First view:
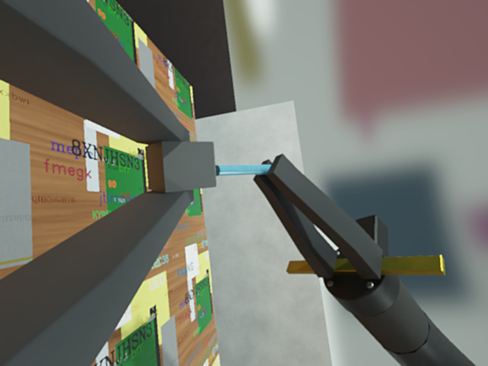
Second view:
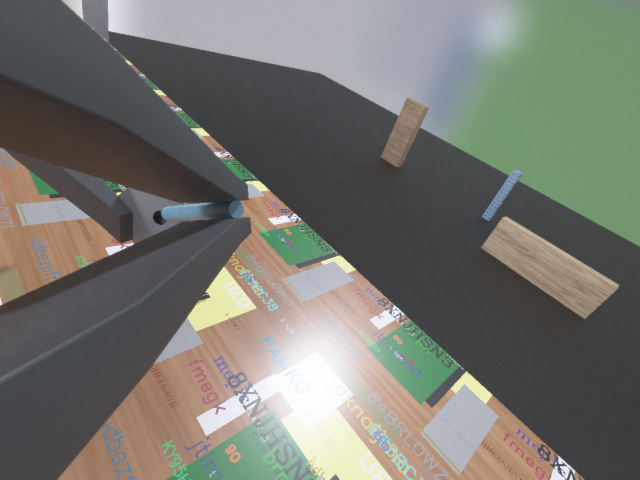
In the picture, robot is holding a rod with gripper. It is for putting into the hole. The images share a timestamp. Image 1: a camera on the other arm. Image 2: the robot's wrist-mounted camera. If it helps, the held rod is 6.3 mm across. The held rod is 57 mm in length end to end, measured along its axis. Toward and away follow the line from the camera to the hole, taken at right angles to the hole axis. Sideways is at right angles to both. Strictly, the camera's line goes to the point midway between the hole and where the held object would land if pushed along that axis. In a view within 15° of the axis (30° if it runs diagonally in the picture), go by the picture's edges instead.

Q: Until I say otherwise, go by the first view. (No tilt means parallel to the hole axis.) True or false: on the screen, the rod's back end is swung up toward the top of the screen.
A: False
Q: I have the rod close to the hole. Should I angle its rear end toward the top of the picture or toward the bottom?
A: Top
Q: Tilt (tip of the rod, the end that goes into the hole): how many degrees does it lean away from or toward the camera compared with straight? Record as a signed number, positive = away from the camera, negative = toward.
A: -9.2°
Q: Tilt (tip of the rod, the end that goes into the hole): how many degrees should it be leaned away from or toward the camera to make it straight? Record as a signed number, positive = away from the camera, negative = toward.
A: 9.2°
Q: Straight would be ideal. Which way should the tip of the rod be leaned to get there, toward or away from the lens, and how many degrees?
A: Away from the lens, 9.2°
